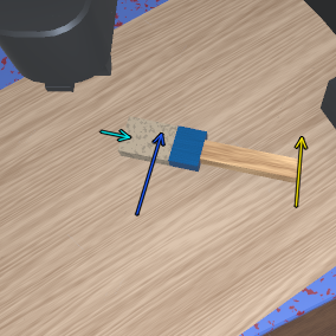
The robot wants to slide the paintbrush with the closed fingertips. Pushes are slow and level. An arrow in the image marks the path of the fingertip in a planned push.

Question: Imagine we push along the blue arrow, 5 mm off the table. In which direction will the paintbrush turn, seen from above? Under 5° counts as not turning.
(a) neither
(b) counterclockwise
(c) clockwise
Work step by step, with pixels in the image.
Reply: The push goes from (137, 214) to (161, 134).
In the image, it goes mostly up.
The center of mass is at (201, 151).
The push's line passes left of the center of mass.
Pushing up, left of the center of mass, turns it clockwise.
Answer: c
